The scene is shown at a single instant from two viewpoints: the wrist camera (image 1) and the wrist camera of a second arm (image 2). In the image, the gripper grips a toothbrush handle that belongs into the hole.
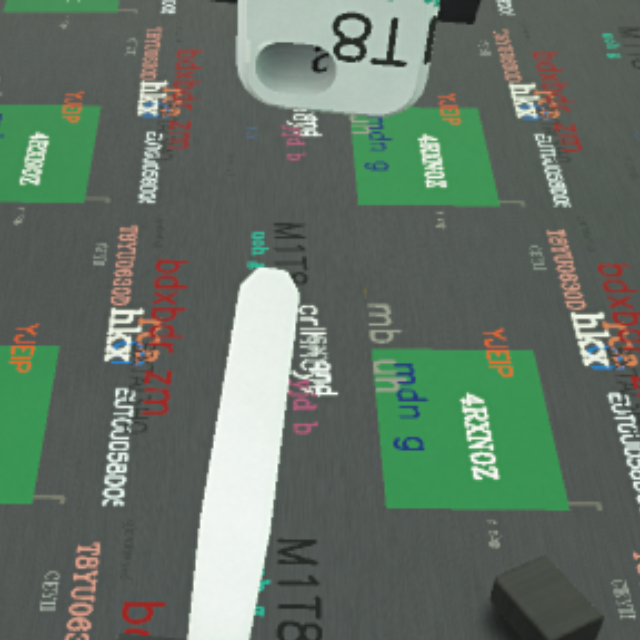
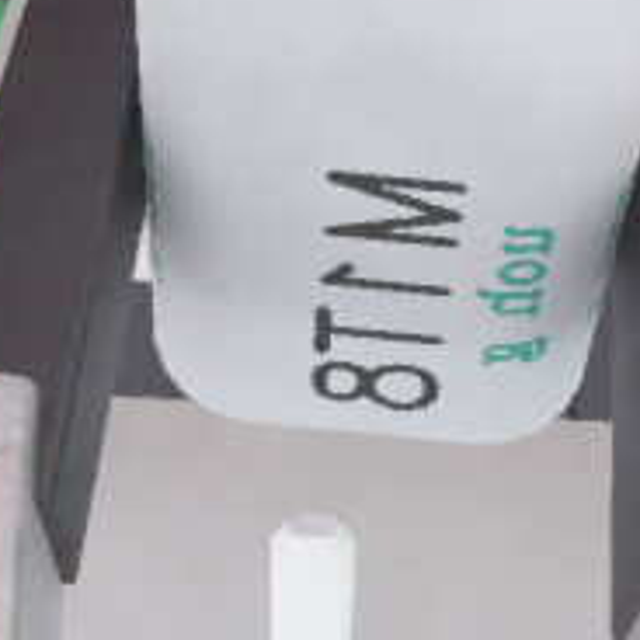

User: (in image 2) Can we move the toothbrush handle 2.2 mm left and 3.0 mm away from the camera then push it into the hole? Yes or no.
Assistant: No. Tilt the toothbrush handle's back end 4 degrees away from the camera, pivoting on its leading end. Roll it 3 degrees counterclockwise, as seen from its back end. Then make that move, and guide it straight in.

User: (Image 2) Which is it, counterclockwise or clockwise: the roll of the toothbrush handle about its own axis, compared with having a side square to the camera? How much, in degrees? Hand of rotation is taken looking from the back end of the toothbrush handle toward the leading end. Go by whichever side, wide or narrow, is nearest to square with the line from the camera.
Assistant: counterclockwise, 2 degrees
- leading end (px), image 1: [272, 275]
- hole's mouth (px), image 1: [295, 69]
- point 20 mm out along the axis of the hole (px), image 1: [282, 140]
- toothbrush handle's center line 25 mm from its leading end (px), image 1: [254, 392]
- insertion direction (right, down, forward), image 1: [0.14, -0.83, 0.54]
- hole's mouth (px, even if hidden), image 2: [309, 201]
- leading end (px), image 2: [313, 525]
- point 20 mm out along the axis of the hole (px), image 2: [303, 322]
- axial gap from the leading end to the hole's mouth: 55.8 mm
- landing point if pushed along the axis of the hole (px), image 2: [333, 231]
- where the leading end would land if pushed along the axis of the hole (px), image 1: [310, 56]

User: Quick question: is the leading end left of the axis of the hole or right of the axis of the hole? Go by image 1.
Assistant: right

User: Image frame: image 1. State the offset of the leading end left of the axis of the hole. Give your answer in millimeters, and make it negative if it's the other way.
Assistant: -2.1
